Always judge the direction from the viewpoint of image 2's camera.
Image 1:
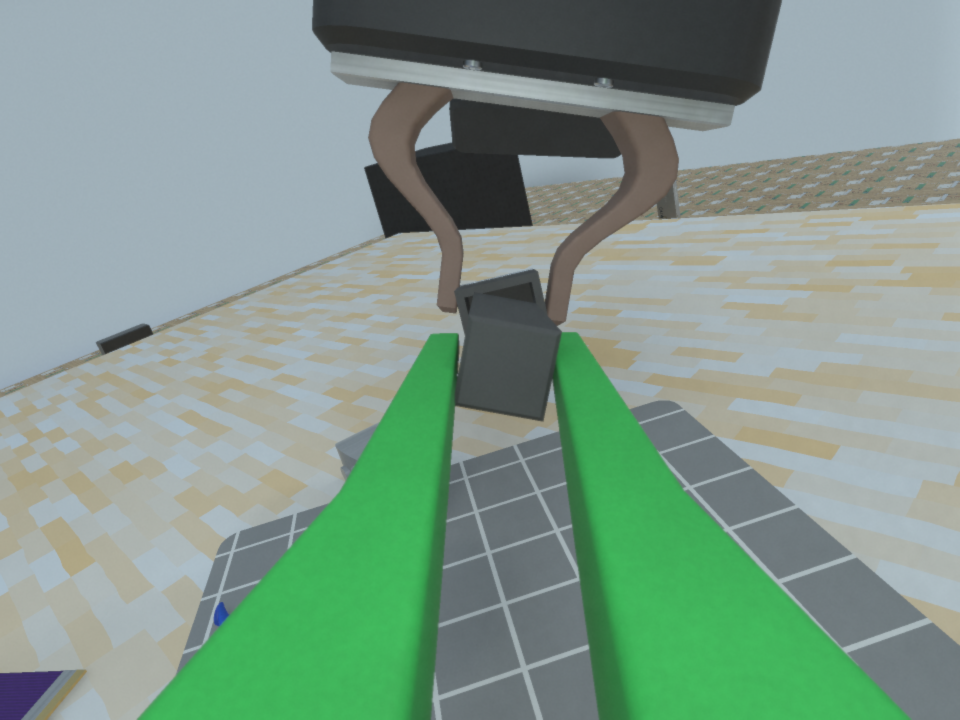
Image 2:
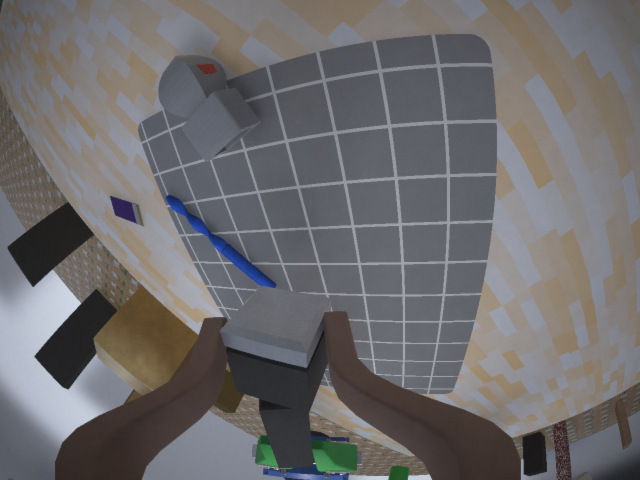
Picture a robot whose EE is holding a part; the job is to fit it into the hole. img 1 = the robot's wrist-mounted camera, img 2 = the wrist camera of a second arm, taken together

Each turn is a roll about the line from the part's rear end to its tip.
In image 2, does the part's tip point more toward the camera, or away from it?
Toward

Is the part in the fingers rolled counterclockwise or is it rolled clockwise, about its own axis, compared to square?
Counterclockwise

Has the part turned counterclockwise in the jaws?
Yes
